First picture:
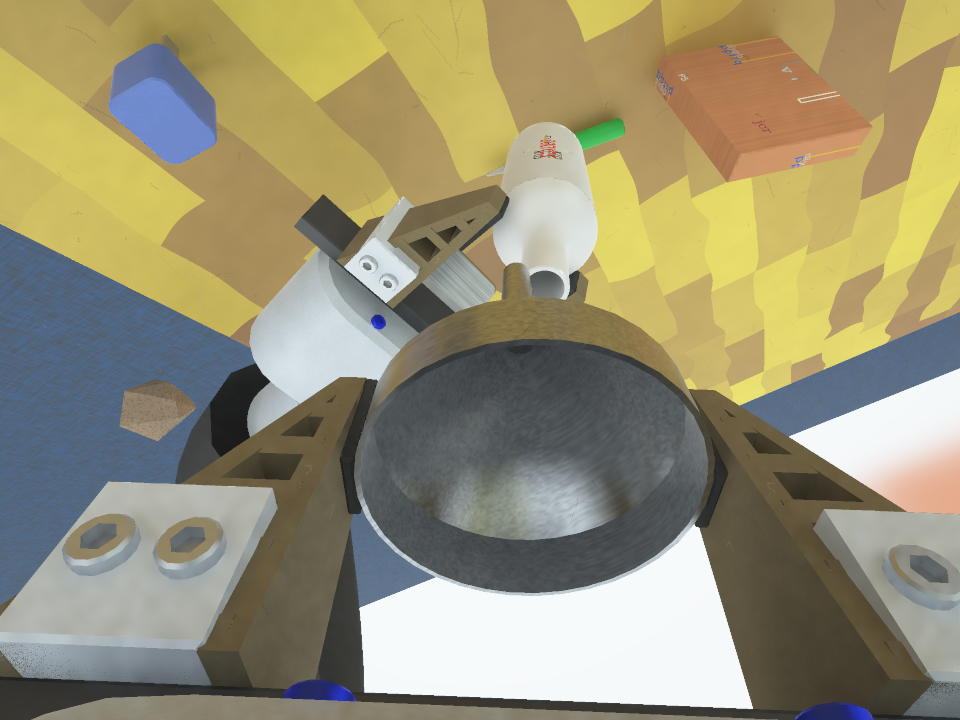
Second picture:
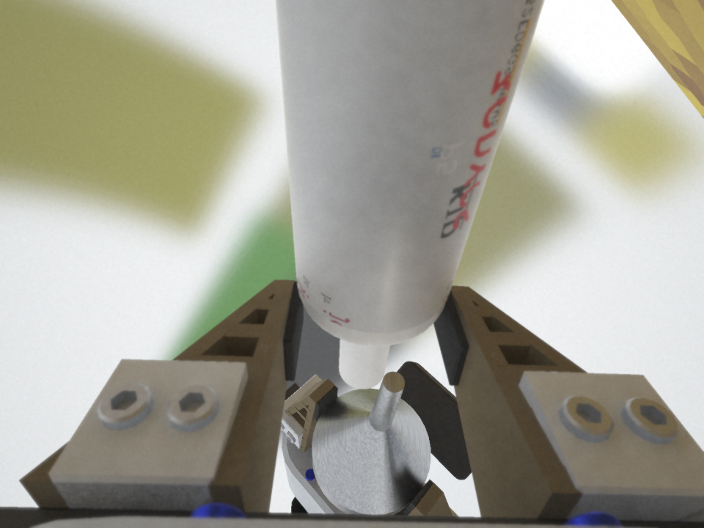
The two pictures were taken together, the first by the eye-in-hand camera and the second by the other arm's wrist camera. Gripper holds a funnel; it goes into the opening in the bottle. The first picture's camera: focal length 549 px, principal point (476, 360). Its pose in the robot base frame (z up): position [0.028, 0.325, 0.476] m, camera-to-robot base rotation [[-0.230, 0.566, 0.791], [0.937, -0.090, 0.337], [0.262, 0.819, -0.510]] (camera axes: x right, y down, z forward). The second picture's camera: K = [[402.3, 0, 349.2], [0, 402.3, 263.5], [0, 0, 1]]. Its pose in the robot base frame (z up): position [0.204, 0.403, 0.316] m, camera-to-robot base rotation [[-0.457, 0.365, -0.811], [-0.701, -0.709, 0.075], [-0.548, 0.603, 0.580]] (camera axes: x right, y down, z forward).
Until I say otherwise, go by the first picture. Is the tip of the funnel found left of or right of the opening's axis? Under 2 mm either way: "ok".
Left
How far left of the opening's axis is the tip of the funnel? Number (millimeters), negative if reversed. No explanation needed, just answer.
7.0
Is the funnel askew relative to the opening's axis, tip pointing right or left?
Left
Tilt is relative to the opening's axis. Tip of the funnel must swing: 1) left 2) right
2
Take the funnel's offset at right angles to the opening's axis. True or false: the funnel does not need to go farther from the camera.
False
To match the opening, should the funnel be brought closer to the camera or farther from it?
Farther
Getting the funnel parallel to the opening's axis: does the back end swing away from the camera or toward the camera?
Away
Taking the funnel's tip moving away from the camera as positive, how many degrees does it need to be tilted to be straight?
-2°
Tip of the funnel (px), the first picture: (516, 274)
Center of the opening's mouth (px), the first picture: (544, 288)
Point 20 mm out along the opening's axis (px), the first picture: (544, 331)
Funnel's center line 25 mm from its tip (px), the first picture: (519, 328)
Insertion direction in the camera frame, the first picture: [0.10, -0.57, 0.81]
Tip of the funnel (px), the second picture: (393, 381)
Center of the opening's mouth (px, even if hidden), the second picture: (361, 368)
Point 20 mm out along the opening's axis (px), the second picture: (357, 402)
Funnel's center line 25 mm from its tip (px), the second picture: (382, 414)
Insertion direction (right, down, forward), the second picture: [0.04, -0.71, -0.70]
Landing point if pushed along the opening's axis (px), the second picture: (396, 371)
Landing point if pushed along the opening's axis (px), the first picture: (517, 264)
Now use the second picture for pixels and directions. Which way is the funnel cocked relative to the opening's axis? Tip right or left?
Right
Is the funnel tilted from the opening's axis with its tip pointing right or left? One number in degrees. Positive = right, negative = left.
2
